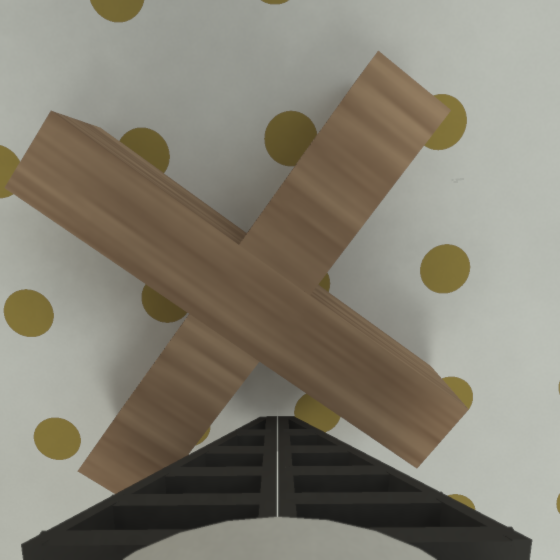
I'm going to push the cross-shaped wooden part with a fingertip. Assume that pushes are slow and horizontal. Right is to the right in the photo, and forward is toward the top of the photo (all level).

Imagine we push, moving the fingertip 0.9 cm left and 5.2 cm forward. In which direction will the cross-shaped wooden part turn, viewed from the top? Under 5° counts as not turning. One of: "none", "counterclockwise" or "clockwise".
none

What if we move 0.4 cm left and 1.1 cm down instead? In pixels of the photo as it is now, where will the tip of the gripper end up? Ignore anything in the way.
[260, 425]

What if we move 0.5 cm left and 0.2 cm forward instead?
[255, 441]

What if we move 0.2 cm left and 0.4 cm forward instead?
[268, 433]

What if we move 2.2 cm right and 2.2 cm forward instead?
[370, 362]

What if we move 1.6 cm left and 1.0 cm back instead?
[214, 486]
